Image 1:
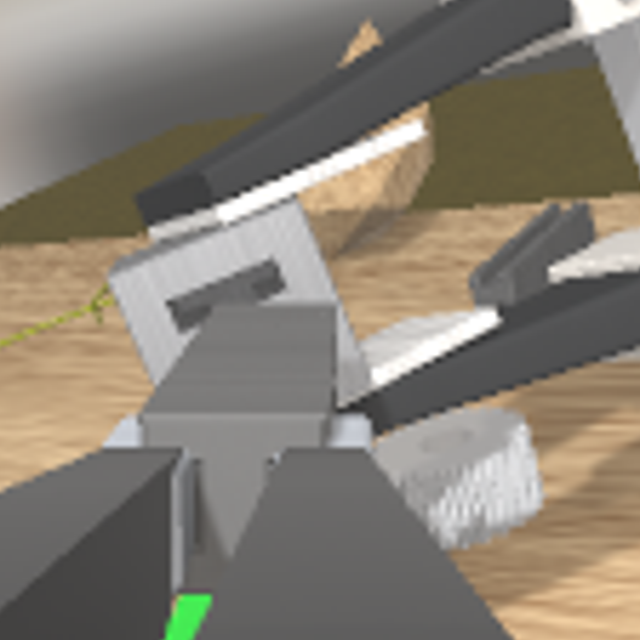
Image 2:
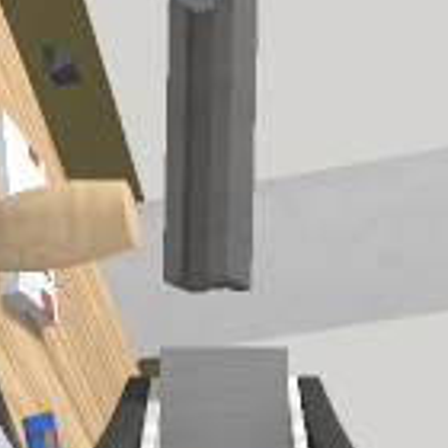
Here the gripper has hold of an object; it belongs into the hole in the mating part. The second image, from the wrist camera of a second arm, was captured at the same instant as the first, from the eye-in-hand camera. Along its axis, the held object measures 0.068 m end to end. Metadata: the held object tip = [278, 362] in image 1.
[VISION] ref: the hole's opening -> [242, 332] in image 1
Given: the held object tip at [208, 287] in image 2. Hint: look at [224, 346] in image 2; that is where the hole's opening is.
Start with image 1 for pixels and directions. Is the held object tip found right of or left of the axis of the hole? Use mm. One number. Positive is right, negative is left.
3.7
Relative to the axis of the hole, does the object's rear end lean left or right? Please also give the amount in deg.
left, 5.7 degrees
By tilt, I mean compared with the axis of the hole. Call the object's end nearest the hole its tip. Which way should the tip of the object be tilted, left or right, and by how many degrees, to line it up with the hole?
Left, 5.7 degrees
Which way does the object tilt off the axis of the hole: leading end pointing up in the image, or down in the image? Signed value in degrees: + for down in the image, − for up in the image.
-0.9
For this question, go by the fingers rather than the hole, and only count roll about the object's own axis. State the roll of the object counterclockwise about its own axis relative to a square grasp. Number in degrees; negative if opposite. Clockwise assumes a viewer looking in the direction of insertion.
0.0
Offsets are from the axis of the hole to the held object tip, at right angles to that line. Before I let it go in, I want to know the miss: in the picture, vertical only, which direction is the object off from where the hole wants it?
Down
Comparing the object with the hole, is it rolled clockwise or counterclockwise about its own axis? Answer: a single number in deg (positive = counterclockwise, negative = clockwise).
-22.0
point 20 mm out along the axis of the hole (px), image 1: [248, 354]
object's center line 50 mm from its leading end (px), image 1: [250, 454]
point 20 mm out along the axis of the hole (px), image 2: [224, 249]
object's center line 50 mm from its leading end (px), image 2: [213, 42]
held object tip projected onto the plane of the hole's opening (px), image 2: [208, 346]
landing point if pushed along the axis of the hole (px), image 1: [273, 348]
